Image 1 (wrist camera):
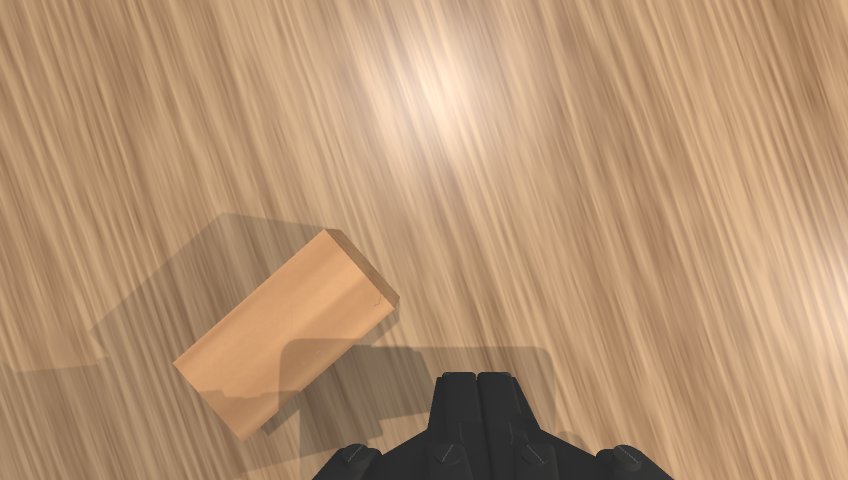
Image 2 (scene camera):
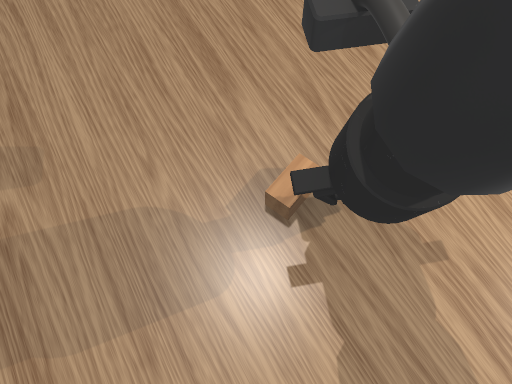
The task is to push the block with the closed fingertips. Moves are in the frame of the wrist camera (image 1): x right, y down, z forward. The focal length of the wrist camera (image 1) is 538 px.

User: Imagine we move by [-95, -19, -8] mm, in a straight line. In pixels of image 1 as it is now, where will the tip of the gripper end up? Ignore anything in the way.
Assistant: [8, 320]

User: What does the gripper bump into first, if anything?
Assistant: The block
